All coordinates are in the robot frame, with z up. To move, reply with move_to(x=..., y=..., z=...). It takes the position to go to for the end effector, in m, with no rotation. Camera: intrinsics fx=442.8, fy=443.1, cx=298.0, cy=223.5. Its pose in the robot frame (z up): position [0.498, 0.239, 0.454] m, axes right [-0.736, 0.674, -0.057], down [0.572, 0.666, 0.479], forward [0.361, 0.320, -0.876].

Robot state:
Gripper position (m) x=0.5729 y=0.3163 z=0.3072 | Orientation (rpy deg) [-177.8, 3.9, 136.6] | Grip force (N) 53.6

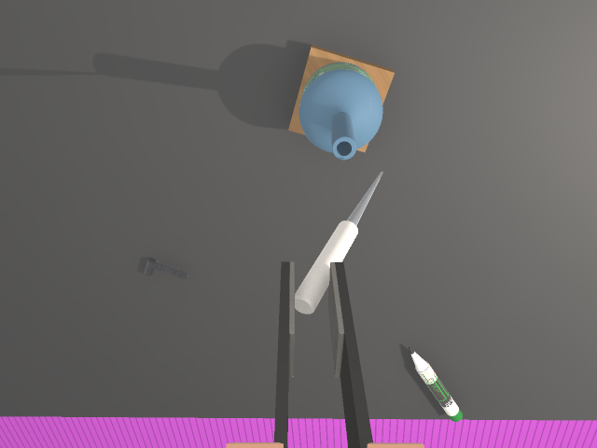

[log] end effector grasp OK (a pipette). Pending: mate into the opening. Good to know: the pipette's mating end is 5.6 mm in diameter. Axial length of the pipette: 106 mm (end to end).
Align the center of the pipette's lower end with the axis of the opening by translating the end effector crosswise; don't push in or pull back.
move_to(x=0.5826, y=0.2962, z=0.3072)

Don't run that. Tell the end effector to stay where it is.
move_to(x=0.5729, y=0.3163, z=0.3072)

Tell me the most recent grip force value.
53.6 N
